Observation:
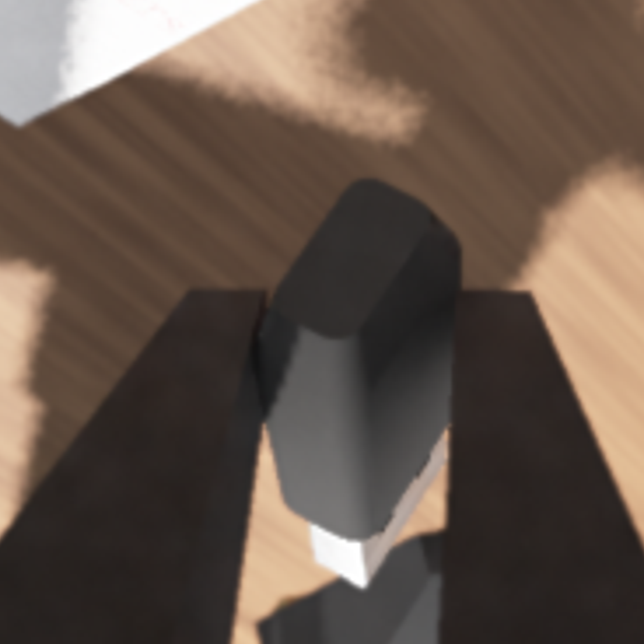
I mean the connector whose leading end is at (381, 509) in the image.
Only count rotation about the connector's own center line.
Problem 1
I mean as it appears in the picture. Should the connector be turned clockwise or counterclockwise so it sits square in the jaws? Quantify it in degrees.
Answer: 29.5° counterclockwise
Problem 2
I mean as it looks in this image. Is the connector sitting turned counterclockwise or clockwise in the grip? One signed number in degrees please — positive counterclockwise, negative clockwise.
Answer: -29.5
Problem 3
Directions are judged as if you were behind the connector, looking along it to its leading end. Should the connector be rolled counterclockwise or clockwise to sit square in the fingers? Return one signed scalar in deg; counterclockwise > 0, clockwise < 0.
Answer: 29.5
